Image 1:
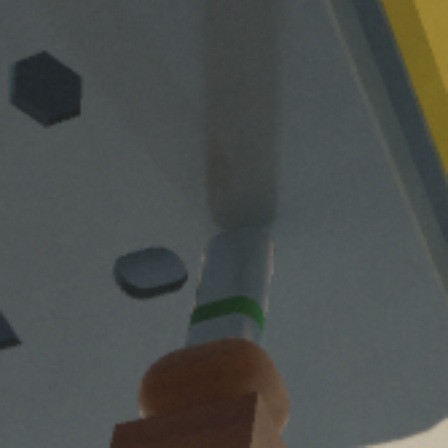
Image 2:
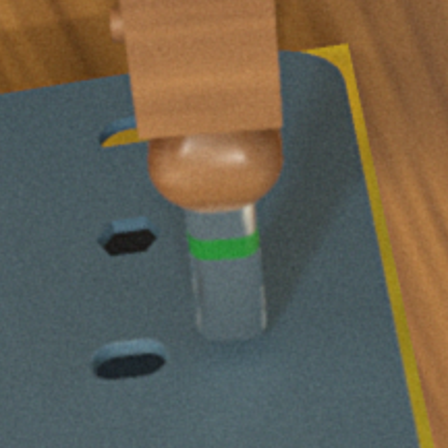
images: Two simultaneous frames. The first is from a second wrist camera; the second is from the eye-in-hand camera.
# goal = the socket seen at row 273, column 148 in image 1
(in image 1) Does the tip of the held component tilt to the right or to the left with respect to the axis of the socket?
Left
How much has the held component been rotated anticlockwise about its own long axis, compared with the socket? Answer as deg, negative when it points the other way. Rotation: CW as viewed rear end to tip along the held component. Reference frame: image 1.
-2
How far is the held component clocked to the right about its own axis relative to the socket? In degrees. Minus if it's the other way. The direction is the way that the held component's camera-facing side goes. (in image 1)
+2
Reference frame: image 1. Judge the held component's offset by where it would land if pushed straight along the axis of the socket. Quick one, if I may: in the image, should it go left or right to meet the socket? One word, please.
left
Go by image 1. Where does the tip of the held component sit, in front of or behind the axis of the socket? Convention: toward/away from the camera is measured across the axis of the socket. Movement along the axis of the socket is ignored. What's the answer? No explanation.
In front
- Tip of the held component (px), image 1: [239, 248]
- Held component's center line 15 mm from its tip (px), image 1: [220, 362]
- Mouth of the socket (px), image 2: [128, 359]
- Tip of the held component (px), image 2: [232, 325]
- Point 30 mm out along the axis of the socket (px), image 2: [65, 87]
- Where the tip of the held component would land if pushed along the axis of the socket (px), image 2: [234, 339]
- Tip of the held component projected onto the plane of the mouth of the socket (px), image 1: [243, 237]
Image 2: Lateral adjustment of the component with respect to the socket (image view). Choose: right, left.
Left
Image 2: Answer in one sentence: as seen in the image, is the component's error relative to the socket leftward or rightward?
Its error is rightward.
